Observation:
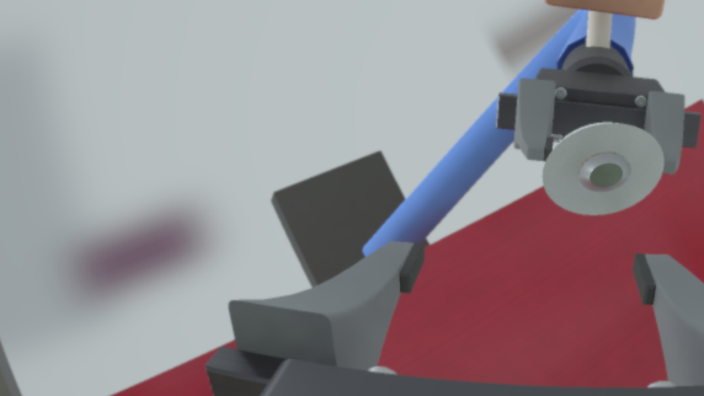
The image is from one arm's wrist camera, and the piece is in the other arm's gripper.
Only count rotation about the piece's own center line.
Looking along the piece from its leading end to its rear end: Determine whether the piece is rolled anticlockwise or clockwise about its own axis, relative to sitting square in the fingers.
anticlockwise

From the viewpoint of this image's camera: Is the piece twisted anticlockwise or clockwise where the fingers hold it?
anticlockwise
